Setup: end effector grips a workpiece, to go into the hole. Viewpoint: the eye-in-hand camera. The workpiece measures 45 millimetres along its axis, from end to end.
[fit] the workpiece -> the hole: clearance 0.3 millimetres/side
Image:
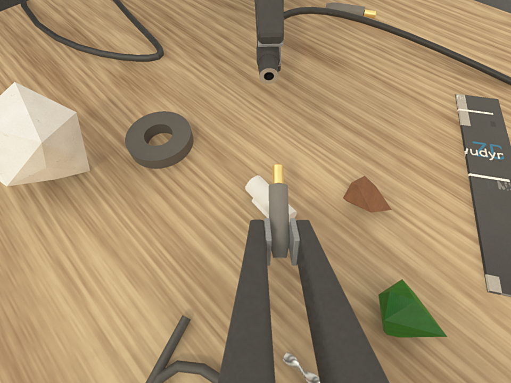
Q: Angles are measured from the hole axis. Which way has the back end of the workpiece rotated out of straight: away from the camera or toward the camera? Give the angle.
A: Away from the camera, 12°
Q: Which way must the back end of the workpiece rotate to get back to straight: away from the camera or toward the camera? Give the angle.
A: Toward the camera, 12°
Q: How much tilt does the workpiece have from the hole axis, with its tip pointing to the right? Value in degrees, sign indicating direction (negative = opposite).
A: +1
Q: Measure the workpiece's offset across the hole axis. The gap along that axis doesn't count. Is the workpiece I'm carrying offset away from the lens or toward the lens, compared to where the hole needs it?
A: It's offset away from the lens.
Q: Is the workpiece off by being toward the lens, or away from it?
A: Away from the lens, 2 mm.
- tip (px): (277, 164)
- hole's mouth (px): (268, 76)
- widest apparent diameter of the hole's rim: 11 px
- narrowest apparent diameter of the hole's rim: 8 px
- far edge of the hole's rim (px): (269, 80)
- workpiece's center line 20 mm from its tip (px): (278, 204)
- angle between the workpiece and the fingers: 43°
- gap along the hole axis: 61 mm
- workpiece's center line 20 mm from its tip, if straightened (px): (279, 201)
